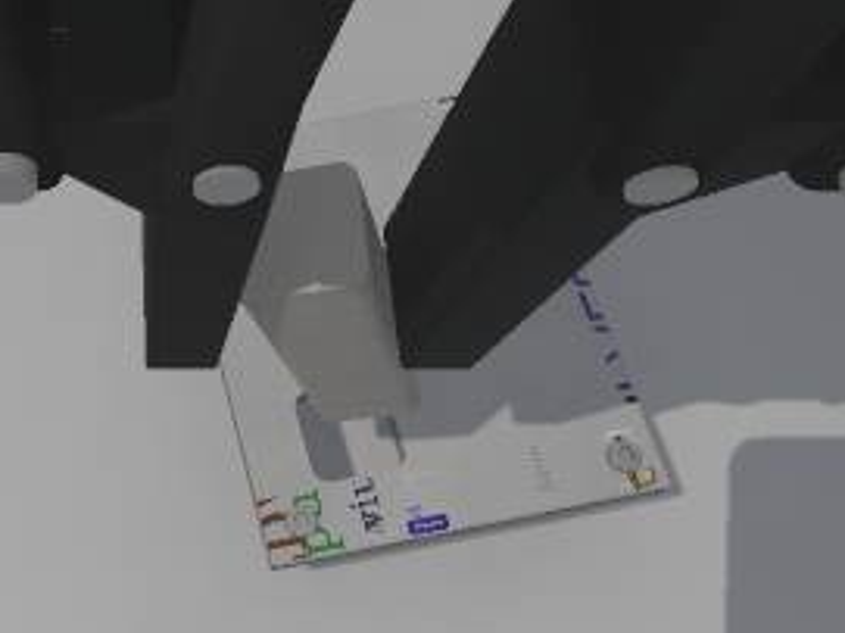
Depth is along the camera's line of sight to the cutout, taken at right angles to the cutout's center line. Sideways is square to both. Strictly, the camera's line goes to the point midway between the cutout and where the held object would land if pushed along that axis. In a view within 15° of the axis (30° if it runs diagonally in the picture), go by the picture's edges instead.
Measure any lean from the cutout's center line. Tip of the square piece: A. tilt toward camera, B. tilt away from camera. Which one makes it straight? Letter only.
A

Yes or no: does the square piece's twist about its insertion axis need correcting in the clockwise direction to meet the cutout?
No

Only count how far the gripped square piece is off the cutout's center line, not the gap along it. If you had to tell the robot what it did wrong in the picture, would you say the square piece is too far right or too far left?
I'd say it's too far left.

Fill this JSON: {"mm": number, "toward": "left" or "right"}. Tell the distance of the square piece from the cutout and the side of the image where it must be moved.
{"mm": 2, "toward": "right"}

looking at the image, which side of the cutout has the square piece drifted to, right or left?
left

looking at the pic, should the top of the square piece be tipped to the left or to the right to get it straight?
right
